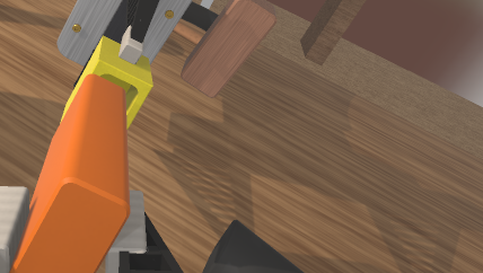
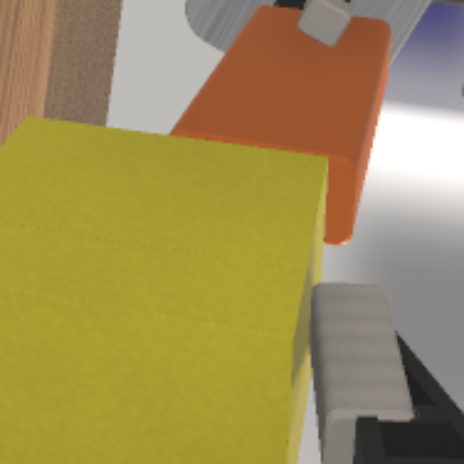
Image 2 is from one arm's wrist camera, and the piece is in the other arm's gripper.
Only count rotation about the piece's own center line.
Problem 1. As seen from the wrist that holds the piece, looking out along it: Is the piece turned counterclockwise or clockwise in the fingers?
Clockwise

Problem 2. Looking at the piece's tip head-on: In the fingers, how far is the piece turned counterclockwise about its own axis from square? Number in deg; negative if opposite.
+26

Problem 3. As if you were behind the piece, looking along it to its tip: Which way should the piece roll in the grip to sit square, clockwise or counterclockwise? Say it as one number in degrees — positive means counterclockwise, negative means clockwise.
+26

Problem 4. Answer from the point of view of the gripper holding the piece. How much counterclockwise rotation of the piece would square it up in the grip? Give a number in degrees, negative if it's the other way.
+26
